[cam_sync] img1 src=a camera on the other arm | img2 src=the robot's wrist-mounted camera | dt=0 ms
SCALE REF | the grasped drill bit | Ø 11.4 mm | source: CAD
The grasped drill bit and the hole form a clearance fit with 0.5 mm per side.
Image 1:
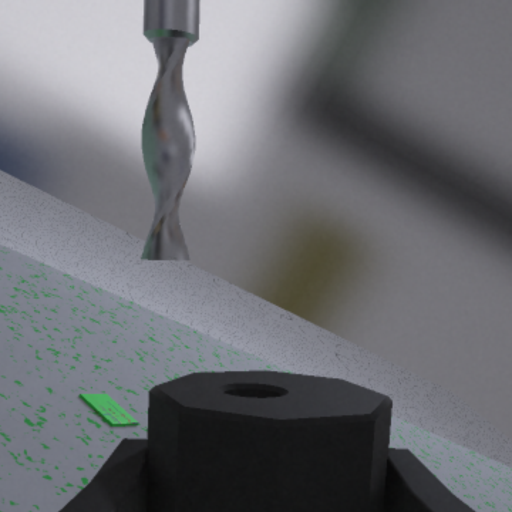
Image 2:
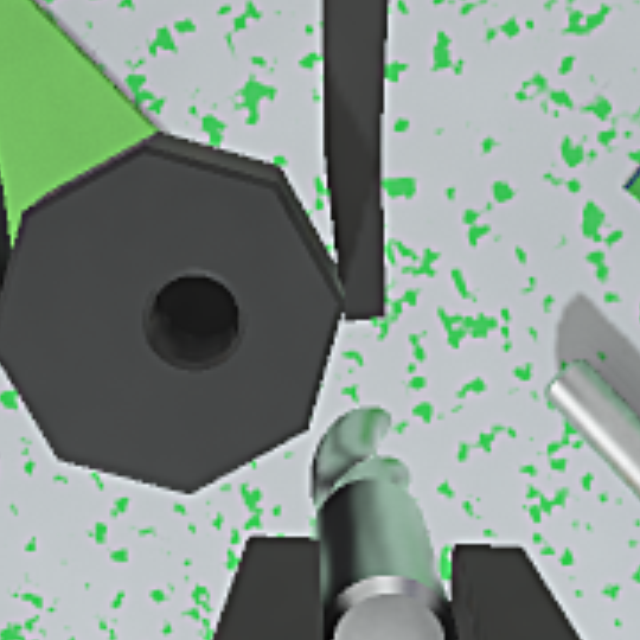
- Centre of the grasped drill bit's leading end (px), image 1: (165,259)
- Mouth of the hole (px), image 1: (253,390)
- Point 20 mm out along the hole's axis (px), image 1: (258,292)
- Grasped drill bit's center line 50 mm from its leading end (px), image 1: (171,15)
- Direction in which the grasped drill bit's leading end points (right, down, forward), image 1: [-0.05, 0.99, 0.16]
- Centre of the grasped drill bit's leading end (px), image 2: (353,439)
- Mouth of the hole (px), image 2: (194,320)
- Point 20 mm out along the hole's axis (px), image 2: (185,348)
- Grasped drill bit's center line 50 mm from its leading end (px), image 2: (371,544)
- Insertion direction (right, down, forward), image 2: [-0.06, -0.15, 0.99]
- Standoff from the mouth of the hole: 25.2 mm
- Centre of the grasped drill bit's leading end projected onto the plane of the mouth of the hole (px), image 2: (347,395)
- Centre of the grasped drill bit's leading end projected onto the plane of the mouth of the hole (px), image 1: (161,374)
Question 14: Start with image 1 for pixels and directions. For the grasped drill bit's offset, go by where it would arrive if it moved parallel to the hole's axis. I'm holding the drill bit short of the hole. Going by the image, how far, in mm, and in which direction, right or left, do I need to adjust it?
19.6 mm, right
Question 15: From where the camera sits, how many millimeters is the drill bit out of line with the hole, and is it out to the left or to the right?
19.6 mm, to the left
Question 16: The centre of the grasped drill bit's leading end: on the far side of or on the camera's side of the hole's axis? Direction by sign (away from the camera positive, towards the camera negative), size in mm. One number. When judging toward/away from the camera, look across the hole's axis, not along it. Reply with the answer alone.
13.8
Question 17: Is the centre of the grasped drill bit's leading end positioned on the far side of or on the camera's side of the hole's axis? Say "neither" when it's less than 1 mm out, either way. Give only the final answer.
Far side
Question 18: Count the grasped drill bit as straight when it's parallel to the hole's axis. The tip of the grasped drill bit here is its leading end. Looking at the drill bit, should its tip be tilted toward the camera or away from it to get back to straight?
toward
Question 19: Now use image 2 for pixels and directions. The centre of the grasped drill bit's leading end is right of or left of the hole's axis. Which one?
Right
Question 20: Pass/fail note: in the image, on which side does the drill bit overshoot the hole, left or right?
Right
